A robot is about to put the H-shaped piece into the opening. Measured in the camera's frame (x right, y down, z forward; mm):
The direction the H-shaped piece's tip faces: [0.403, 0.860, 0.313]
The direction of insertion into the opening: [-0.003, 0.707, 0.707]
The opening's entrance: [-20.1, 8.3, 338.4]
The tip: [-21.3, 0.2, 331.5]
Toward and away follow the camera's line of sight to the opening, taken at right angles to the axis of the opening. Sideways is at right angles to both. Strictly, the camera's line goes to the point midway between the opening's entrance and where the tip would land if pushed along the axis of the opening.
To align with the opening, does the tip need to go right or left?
Right
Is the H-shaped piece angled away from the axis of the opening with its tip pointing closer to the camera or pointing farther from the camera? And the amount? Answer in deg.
Closer, 27 degrees
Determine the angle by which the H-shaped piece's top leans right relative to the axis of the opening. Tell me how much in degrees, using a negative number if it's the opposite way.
-22
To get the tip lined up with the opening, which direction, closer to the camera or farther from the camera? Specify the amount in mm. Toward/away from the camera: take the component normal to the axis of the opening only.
Closer, 1 mm
